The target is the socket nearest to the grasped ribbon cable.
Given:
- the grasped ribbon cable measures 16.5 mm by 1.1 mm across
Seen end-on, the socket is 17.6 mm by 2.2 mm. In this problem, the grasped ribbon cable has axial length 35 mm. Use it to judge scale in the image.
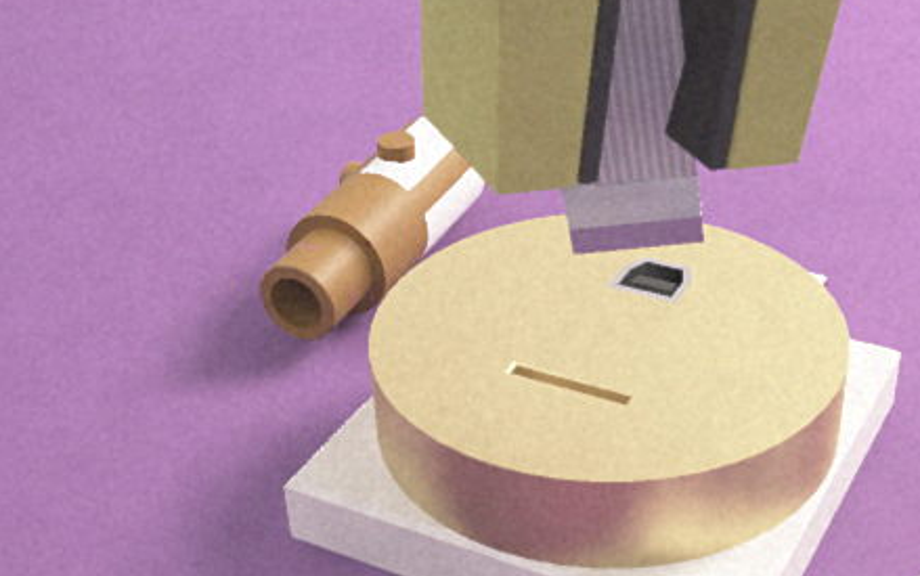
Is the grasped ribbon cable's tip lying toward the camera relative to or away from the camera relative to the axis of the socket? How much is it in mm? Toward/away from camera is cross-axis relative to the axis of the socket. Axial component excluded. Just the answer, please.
Toward, 1.7 mm
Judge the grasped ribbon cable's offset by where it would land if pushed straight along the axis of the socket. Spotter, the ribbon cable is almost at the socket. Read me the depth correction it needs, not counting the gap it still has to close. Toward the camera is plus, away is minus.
-1.7 mm
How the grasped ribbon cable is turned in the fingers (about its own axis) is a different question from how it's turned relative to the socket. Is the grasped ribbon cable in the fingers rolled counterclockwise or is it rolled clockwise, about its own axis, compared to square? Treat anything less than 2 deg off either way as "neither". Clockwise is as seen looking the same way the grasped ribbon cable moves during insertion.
Clockwise
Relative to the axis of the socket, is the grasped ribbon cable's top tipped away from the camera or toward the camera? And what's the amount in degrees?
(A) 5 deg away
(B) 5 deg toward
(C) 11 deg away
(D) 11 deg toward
B
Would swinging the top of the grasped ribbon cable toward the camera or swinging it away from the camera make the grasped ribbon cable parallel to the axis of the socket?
Away
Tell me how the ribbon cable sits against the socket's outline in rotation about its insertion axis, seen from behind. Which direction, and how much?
Counterclockwise, 23 degrees
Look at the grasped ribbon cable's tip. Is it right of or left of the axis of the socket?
Right
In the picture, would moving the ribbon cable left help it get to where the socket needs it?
Yes
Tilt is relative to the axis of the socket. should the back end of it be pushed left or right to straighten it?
right
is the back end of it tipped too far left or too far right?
left
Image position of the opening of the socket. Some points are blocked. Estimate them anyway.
[569, 382]
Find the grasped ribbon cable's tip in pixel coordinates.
[638, 246]
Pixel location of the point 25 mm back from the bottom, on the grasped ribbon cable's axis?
[613, 73]
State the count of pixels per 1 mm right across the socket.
7.3
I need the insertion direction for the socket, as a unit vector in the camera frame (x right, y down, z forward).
[0.06, 0.81, 0.58]
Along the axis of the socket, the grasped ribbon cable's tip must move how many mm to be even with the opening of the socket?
22.7 mm
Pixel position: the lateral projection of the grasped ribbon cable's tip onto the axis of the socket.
[568, 239]
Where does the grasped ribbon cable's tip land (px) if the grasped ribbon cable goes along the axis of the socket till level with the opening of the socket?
[634, 390]
